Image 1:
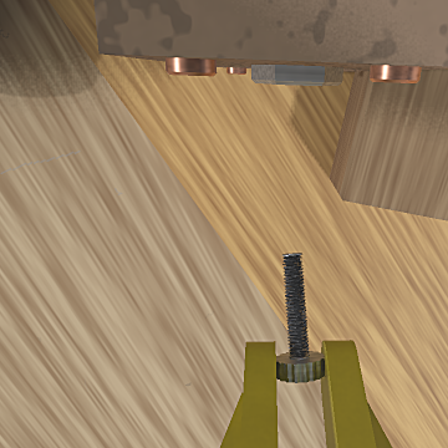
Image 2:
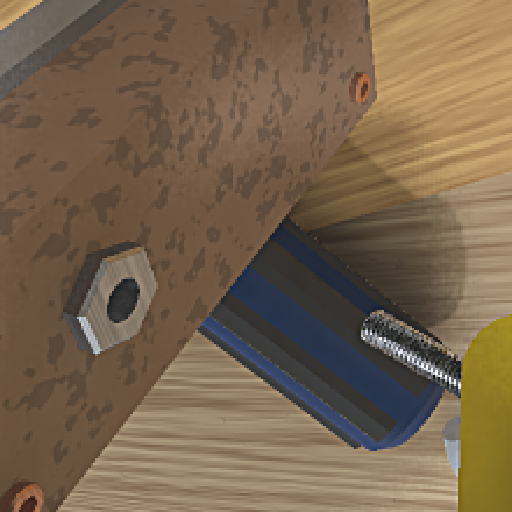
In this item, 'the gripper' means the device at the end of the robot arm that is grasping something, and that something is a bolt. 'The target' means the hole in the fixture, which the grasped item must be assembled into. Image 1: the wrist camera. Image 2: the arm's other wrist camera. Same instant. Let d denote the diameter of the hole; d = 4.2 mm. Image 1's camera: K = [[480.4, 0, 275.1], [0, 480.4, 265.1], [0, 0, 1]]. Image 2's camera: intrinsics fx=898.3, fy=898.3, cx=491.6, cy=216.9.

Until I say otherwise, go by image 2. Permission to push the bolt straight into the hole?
No. Swing the bolt's back end 11 degrees up in the image and 15 degrees away from the camera, pivoting on its tip. Shift the bolt 0.004 m down in the image and 0.002 m towards the camera. Then push it straight in.
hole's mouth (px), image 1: (296, 84)
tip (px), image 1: (292, 253)
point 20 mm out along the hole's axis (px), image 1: (289, 251)
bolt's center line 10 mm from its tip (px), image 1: (297, 324)
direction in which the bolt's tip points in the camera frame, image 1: [-0.07, -0.99, -0.07]
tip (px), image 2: (372, 325)
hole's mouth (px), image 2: (123, 300)
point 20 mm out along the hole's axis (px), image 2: (326, 366)
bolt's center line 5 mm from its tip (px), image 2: (416, 351)
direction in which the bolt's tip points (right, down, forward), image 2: [-0.79, -0.36, 0.50]
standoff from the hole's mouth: 0.022 m
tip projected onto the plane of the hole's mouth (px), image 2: (153, 258)
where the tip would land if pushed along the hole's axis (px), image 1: (300, 83)

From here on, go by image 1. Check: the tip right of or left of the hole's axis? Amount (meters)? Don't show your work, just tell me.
0.000 m
